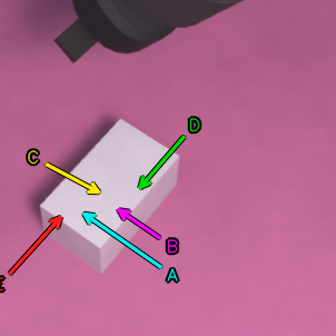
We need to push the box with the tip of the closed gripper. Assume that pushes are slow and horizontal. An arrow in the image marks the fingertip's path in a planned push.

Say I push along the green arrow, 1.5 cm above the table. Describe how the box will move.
It slides, and turns clockwise by about 20° (seen from above).
